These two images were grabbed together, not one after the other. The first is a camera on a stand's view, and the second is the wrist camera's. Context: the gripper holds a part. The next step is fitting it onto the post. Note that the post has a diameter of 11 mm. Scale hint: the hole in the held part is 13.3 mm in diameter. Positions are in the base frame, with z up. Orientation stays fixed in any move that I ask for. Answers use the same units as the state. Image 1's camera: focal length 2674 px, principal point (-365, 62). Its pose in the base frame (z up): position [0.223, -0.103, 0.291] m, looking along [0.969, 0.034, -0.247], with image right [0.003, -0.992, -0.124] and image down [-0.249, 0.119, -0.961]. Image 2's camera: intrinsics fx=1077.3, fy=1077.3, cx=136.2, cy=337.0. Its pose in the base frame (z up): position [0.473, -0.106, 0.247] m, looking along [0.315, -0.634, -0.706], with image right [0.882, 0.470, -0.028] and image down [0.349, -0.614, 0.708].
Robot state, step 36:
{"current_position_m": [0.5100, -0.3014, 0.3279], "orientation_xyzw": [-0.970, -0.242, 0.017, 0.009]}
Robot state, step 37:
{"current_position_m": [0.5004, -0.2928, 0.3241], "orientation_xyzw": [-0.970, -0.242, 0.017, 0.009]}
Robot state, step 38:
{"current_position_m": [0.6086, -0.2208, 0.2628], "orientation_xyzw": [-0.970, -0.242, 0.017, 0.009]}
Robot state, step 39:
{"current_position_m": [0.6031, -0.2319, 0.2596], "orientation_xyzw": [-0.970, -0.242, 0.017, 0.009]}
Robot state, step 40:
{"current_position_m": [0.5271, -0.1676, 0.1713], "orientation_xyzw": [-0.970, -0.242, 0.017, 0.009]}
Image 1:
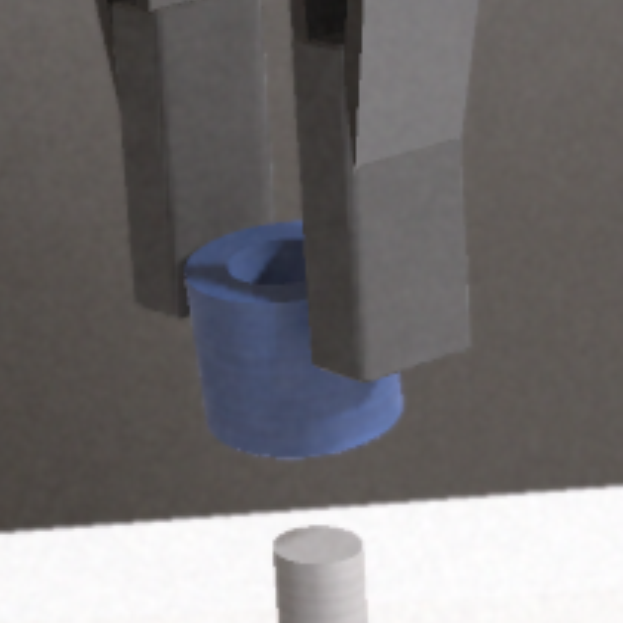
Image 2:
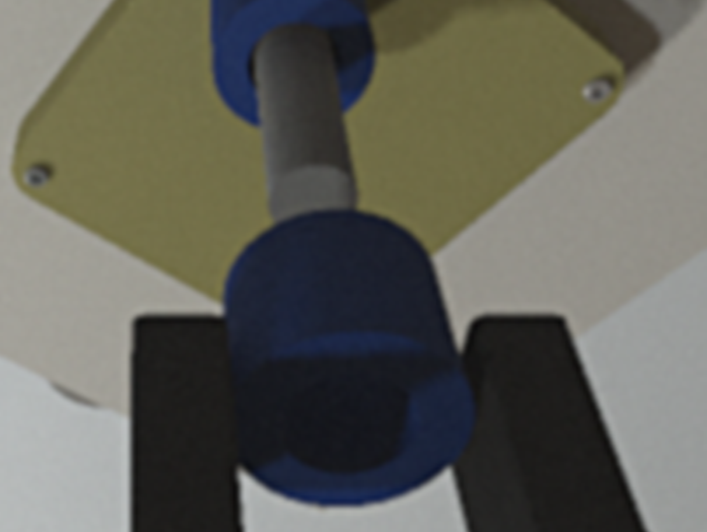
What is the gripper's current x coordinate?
0.5271 m
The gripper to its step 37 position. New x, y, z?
[0.5004, -0.2928, 0.3241]
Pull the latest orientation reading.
[-0.970, -0.242, 0.017, 0.009]
